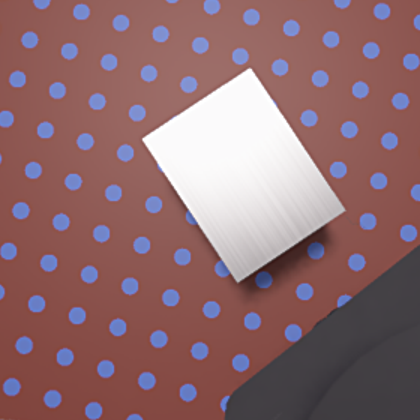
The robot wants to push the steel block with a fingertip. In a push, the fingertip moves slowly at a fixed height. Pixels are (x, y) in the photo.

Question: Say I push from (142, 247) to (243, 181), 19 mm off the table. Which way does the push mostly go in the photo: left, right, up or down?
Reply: right

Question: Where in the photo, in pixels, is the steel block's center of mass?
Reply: (243, 179)

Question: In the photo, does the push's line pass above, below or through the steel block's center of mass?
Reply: Through it

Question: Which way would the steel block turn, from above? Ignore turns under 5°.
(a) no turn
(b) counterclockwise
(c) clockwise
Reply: a
